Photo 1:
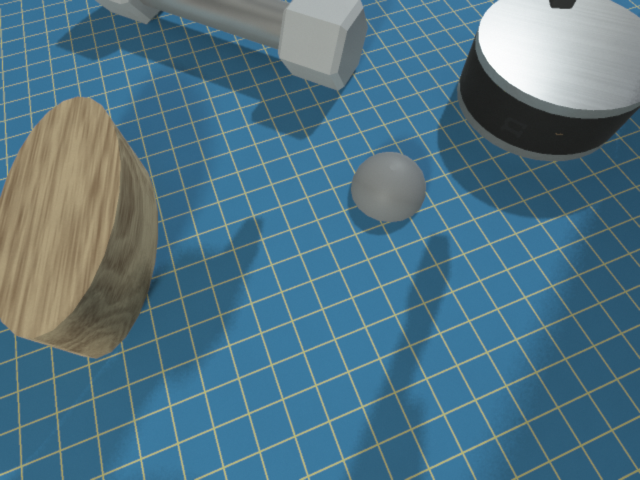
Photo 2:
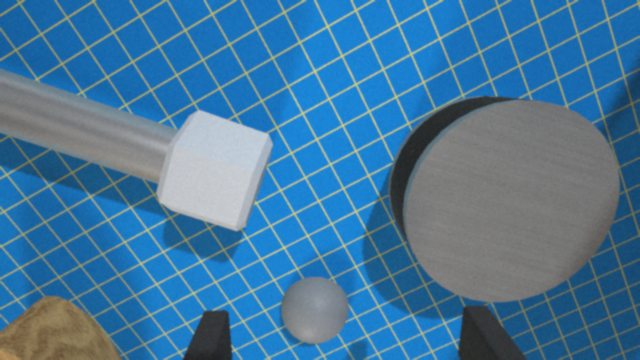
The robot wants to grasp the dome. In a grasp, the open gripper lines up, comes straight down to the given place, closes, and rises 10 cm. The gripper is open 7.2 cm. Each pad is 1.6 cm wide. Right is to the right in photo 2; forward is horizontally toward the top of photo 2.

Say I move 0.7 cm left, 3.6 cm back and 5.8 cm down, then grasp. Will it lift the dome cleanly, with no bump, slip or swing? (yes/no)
no

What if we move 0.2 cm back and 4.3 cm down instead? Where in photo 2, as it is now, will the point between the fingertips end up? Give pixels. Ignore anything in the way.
(337, 269)

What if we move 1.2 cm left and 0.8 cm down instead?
(308, 317)

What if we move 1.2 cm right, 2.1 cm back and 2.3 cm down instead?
(369, 337)

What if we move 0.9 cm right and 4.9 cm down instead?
(357, 258)

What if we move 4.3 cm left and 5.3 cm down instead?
(240, 255)
